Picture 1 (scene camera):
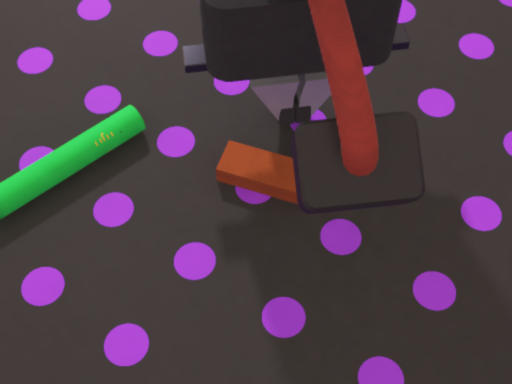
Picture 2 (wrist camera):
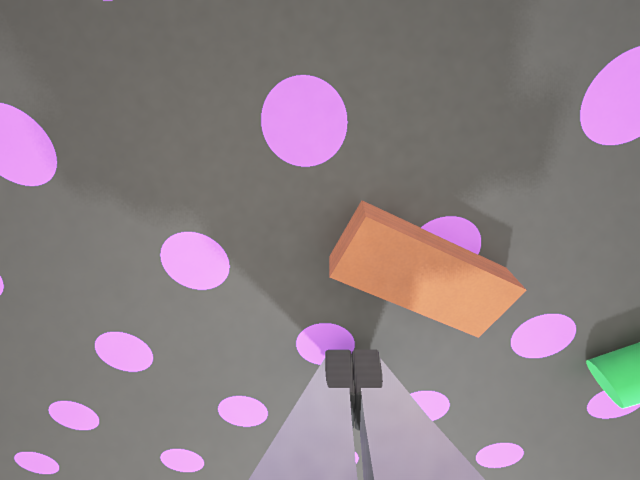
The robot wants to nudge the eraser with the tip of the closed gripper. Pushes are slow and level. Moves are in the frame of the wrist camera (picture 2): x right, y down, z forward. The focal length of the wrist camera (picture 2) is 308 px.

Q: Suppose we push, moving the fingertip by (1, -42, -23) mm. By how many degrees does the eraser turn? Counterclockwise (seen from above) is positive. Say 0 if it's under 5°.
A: -38

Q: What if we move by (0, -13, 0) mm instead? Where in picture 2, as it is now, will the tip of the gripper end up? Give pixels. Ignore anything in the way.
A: (351, 331)
